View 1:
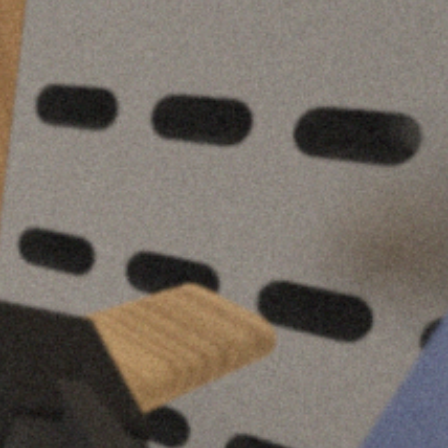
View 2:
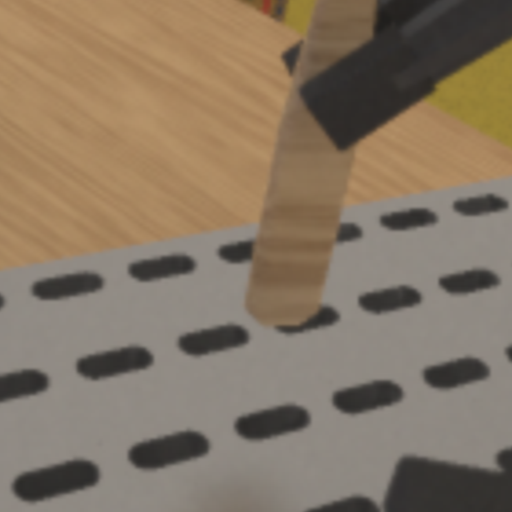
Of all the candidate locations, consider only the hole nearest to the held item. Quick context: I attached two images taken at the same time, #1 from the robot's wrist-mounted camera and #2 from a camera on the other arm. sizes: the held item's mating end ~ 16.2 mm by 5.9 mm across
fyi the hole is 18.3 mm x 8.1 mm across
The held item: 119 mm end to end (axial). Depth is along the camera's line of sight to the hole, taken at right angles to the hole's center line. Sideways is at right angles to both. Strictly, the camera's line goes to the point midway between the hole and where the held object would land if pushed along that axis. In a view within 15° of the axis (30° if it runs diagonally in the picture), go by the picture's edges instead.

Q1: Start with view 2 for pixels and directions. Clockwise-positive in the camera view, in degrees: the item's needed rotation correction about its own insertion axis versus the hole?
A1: -15°
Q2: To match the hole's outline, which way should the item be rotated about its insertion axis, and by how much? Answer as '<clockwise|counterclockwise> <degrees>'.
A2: counterclockwise 15
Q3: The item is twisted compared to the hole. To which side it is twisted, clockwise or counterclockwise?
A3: Clockwise
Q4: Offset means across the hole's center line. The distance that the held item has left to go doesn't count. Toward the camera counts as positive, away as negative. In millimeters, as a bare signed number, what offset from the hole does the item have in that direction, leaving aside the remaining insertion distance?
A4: -1.4
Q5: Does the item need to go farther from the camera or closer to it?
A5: Closer to the camera, by 1.4 mm.
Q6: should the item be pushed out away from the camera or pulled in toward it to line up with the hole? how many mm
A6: pulled in toward the camera, 1.4 mm
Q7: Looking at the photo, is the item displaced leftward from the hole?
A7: Yes
